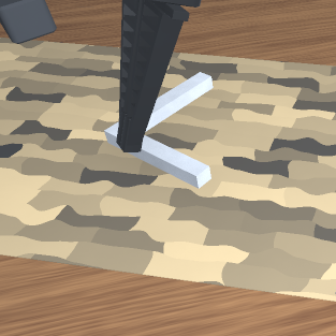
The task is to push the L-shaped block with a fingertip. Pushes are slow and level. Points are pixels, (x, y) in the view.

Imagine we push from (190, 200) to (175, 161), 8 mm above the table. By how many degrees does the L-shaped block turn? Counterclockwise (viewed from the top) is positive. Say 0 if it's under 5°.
13
